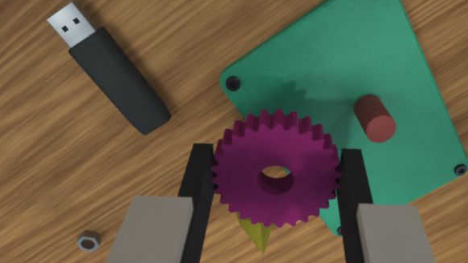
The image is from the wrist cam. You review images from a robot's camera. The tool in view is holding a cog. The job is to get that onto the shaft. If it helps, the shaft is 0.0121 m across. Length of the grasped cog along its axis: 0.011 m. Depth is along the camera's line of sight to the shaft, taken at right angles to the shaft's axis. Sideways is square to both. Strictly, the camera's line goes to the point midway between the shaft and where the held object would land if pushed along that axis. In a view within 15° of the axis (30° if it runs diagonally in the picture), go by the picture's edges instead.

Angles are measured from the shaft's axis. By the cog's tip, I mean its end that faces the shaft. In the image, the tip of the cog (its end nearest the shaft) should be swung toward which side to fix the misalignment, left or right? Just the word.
left
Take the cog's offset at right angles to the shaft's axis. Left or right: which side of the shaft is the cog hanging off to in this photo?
left
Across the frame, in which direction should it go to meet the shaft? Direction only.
right
